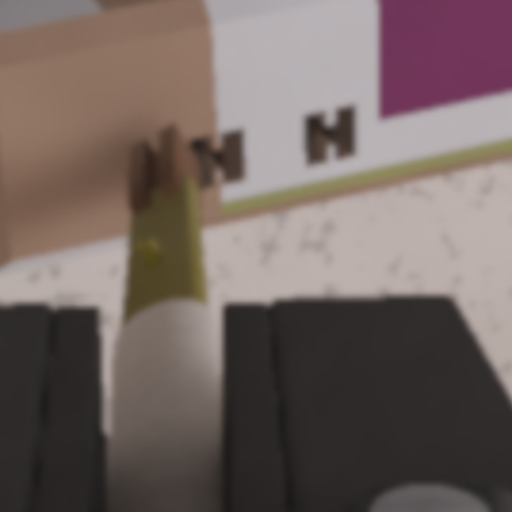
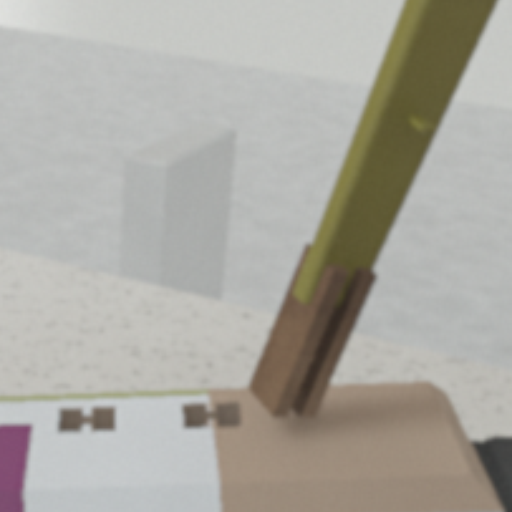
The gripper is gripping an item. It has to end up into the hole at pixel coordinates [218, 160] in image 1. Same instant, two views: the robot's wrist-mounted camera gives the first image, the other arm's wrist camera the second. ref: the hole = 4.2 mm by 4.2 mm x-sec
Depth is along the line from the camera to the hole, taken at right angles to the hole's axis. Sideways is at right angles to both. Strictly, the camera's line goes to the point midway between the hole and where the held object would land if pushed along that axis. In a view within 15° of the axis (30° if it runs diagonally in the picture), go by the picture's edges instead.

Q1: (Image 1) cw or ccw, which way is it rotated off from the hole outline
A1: ccw
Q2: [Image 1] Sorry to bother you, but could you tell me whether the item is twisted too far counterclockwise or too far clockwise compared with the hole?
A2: Counterclockwise
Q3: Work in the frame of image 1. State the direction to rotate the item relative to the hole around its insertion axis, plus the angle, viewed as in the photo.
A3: clockwise, 25.9°
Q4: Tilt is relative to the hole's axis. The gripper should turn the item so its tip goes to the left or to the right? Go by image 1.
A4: So the tip goes to the left.
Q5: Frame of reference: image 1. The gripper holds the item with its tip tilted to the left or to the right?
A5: The tip is tilted to the right.
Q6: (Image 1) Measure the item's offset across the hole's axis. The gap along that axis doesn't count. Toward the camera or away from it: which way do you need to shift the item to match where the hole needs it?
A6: Away
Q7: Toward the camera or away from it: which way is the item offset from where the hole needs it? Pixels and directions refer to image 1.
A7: Toward
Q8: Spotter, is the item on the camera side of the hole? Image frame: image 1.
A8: Yes
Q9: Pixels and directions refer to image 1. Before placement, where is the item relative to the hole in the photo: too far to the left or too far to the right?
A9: It's too far to the left.
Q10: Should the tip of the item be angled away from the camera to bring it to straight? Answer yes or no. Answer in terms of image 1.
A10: no
